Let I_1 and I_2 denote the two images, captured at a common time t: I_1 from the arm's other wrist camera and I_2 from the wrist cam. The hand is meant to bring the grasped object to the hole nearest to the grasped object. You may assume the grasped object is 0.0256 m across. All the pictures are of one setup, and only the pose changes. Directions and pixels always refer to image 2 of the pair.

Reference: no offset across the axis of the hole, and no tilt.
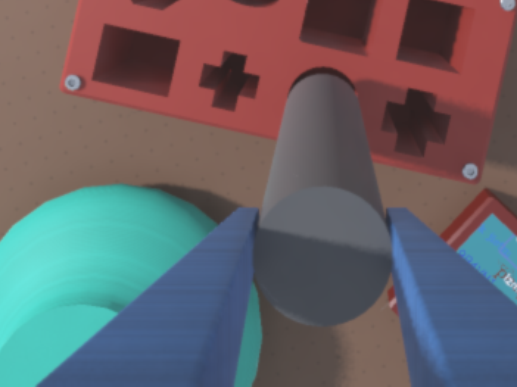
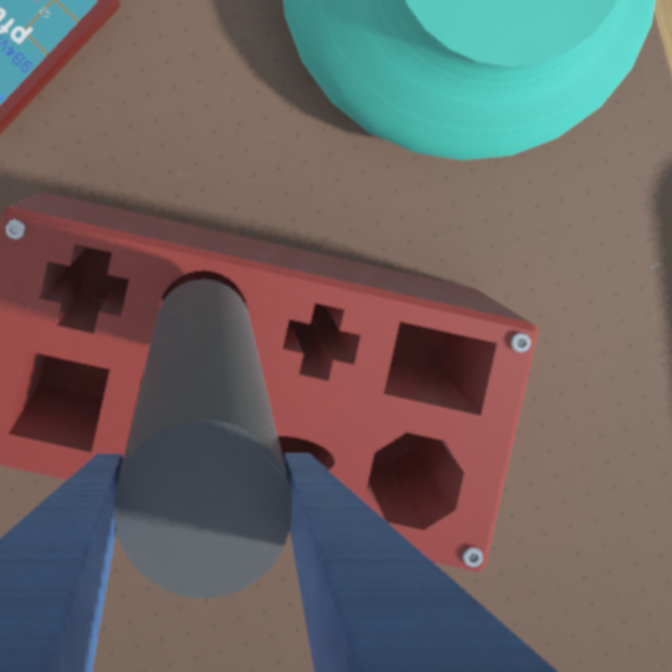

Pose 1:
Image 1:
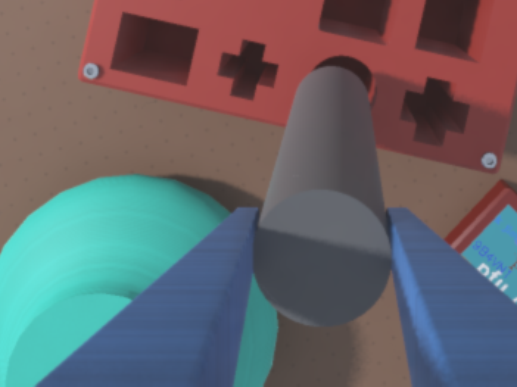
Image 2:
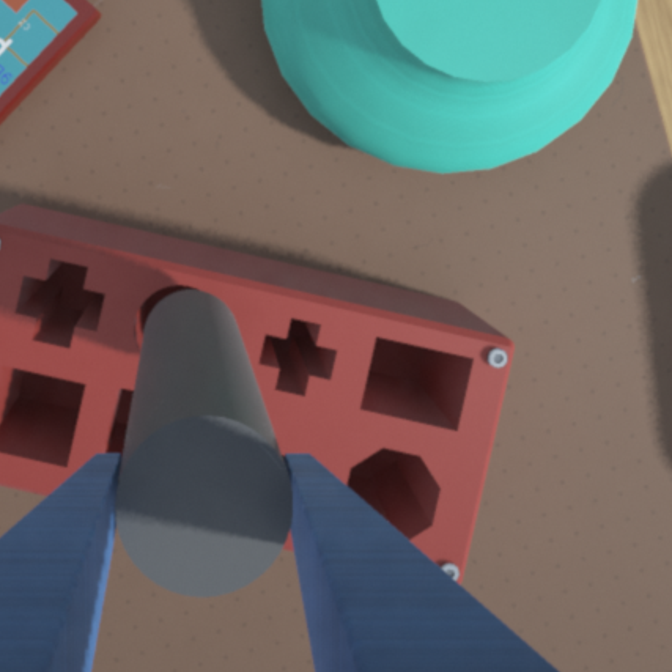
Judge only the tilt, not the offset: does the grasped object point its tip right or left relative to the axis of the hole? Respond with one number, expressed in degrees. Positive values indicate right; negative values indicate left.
-1.9

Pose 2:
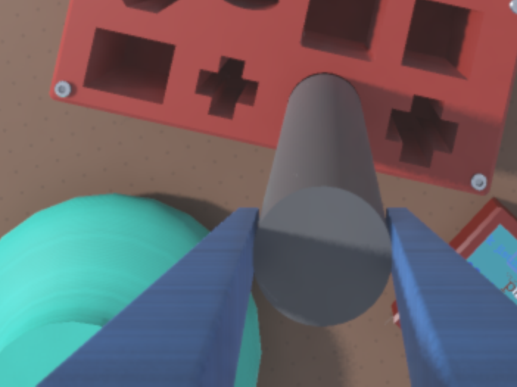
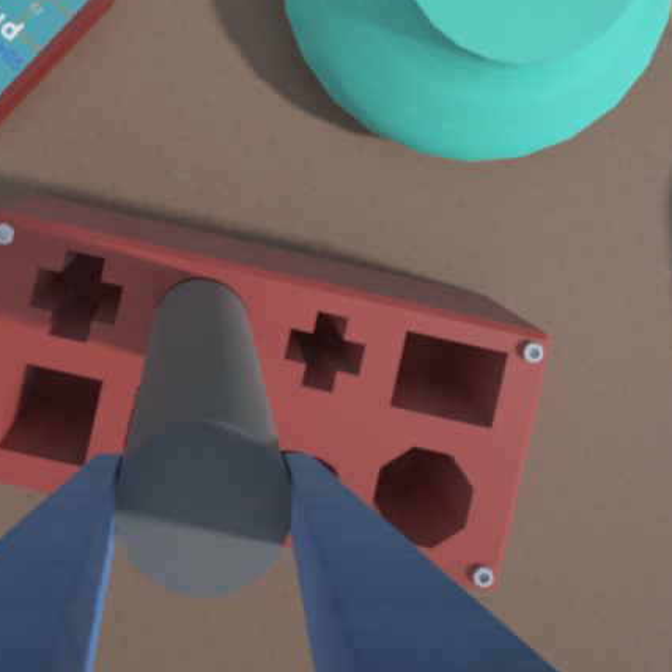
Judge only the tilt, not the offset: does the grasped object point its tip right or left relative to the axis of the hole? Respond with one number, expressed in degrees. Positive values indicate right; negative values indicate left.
-0.4
